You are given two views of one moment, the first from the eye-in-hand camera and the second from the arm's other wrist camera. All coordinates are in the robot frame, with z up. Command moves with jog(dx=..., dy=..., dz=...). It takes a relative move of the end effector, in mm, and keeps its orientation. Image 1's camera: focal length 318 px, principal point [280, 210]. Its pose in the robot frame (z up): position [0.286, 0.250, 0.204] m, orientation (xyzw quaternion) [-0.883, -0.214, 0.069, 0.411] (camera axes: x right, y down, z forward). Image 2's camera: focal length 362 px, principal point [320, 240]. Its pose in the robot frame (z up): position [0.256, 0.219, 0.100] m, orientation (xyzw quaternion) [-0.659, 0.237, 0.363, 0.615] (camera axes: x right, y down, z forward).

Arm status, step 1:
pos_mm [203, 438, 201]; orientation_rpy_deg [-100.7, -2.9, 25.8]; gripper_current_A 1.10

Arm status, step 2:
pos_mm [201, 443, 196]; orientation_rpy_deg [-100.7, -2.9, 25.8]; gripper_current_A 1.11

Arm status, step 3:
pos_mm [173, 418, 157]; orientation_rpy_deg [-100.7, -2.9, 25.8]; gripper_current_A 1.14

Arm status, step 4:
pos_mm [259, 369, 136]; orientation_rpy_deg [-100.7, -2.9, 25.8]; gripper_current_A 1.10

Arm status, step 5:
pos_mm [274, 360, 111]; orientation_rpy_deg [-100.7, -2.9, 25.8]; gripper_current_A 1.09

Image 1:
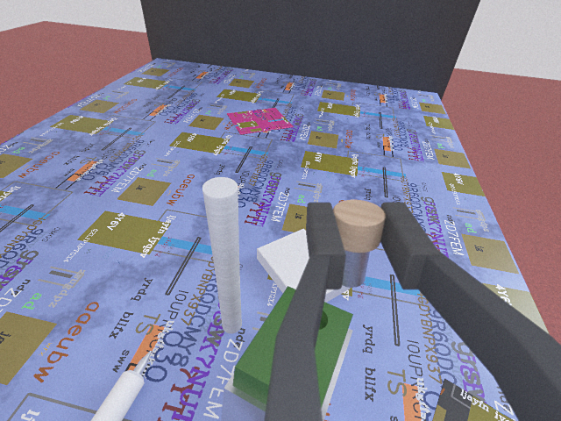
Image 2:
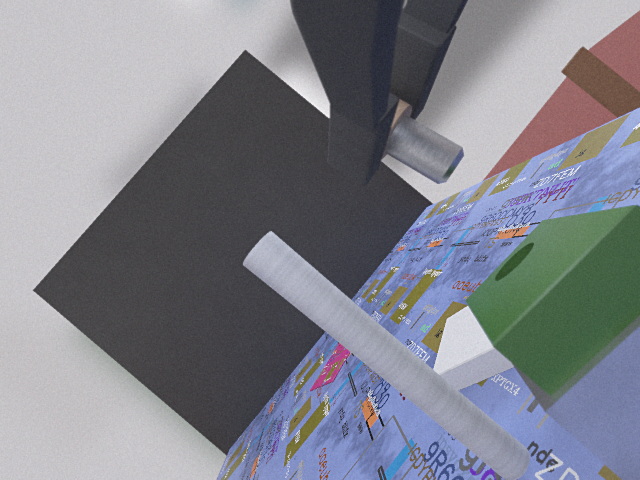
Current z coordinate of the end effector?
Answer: 111

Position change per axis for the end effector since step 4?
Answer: [15, -9, -25]

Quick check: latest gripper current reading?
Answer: 1.09 A
